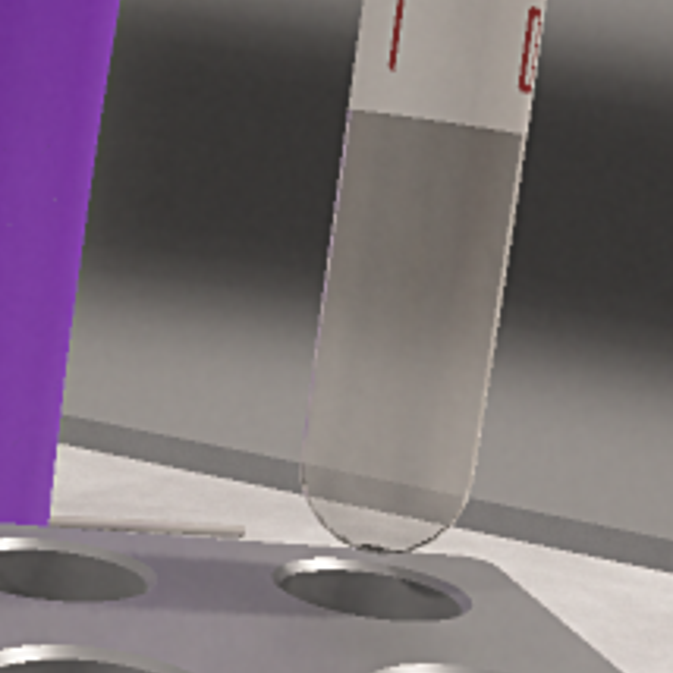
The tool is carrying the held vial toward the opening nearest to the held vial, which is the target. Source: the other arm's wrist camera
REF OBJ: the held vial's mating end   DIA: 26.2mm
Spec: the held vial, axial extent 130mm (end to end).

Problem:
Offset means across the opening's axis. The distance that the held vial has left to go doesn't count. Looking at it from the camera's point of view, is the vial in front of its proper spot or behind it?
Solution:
front
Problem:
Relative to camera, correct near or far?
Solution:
Far
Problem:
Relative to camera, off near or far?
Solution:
Near
